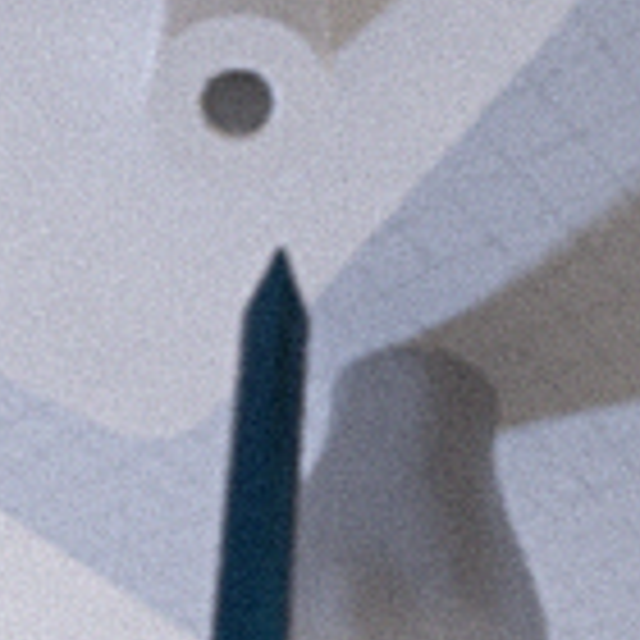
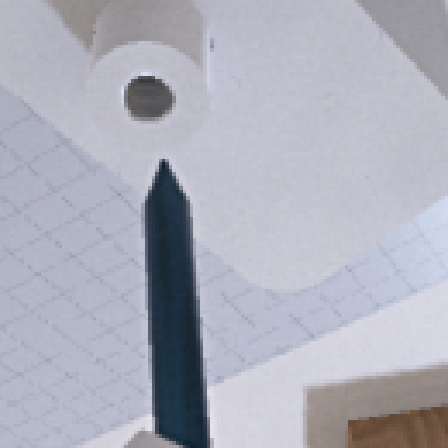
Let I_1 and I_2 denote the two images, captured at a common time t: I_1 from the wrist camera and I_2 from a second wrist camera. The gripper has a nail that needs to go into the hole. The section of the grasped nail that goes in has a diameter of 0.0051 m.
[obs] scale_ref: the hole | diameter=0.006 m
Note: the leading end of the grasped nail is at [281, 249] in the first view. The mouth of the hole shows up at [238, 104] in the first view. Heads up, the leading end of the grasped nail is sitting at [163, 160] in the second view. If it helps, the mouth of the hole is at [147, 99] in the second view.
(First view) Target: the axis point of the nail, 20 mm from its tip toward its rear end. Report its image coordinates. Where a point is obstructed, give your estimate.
[265, 451]

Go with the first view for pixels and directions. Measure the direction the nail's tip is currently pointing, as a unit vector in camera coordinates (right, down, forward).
[0.07, -0.83, 0.56]

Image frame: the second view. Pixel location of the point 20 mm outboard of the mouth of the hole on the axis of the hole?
[138, 205]

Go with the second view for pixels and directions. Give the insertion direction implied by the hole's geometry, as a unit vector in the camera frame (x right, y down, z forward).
[0.02, -0.77, 0.63]

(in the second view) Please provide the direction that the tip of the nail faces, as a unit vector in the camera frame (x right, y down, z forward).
[-0.06, -0.81, 0.58]

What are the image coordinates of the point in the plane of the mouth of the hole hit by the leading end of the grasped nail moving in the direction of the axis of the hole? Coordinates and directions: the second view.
[169, 76]

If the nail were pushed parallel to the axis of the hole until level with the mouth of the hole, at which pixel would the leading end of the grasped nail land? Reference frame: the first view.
[281, 128]

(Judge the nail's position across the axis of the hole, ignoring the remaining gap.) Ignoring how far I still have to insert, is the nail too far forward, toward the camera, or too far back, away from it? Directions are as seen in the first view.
It's too far back.

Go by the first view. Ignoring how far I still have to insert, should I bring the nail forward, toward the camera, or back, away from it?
I should bring it forward.

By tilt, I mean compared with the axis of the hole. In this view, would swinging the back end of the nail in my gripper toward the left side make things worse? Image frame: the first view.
Yes

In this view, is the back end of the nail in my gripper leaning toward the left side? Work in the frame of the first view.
Yes

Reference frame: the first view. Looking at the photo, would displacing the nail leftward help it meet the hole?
Yes

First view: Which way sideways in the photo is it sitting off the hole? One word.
right

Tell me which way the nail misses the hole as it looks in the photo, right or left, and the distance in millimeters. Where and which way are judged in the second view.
Right, 2.4 millimeters

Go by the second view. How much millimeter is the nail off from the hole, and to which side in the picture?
2.4 mm to the right
